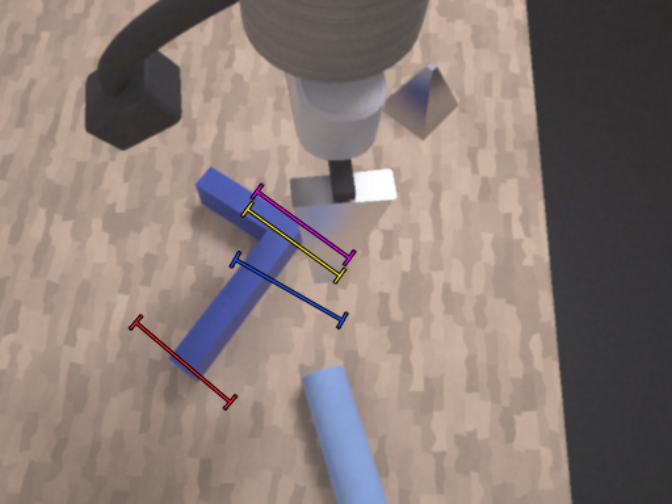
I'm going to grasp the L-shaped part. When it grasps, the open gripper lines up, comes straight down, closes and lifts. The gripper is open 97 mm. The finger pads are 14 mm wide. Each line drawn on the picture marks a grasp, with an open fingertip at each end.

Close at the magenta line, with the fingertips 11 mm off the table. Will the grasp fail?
Yes.
